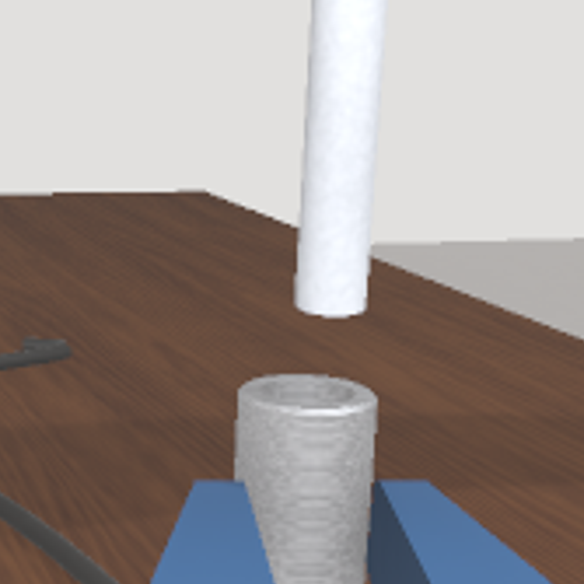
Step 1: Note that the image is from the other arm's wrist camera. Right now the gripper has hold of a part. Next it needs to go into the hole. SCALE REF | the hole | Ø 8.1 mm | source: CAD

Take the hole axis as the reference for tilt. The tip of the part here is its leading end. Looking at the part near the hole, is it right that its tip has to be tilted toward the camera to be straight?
Yes

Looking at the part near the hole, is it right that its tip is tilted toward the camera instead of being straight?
No
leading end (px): (330, 305)
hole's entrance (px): (307, 391)
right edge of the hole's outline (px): (354, 393)
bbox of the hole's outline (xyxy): [260, 378, 354, 403]
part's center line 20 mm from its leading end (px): (345, 69)
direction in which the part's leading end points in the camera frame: [-0.02, 0.93, 0.35]
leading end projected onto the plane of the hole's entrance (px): (324, 389)
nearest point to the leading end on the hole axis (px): (312, 306)
